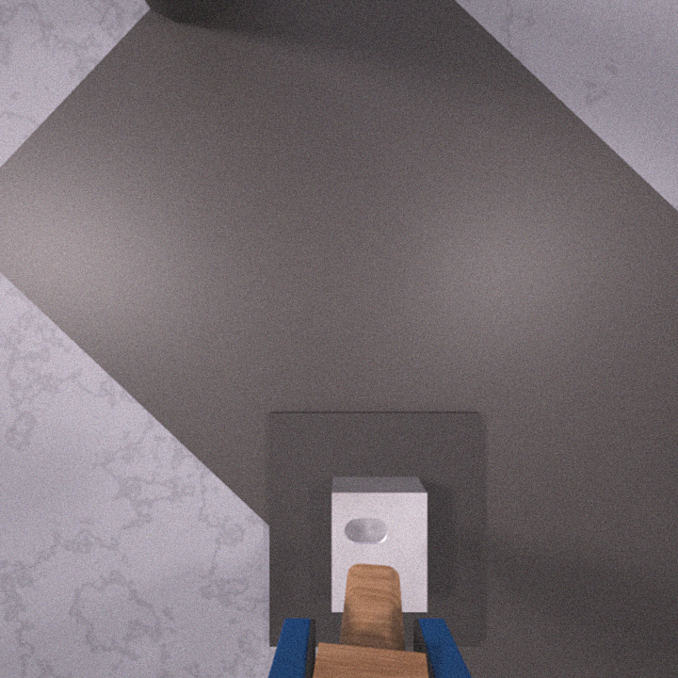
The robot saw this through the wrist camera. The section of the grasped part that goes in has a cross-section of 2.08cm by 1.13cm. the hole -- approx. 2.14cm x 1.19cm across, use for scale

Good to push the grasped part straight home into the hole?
No. Swing the grasped part's rear end 7.3° right and 5.5° to the near side, pivoting on its tip. Move the grasped part 4 mm to the far side. Then push it straight in.
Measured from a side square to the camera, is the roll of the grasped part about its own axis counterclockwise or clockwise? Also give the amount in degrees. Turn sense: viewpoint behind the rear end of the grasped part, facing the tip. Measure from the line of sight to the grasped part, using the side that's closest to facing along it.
0.8° counterclockwise
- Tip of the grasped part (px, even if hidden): (373, 575)
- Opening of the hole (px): (366, 531)
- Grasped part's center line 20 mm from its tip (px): (372, 620)
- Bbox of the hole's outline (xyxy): [345, 519, 386, 542]
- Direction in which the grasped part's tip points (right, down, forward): [0.11, -0.11, 0.99]
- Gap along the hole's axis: 40 mm
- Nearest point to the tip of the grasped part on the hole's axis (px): (373, 585)
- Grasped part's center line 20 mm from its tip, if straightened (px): (379, 614)
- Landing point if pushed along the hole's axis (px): (365, 523)
